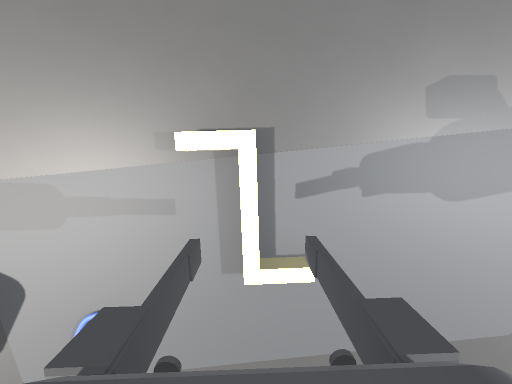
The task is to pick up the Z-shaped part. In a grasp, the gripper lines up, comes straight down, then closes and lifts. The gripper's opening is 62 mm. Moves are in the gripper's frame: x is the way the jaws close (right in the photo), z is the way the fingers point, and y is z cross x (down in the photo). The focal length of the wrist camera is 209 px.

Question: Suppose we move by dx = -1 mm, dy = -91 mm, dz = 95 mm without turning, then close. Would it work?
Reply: No.

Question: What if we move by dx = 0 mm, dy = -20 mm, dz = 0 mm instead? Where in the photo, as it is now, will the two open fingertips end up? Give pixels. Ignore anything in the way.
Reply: (198, 218) and (305, 215)

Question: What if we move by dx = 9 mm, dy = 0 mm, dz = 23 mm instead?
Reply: (221, 235) and (308, 232)

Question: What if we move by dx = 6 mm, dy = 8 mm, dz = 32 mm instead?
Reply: (219, 240) and (301, 238)
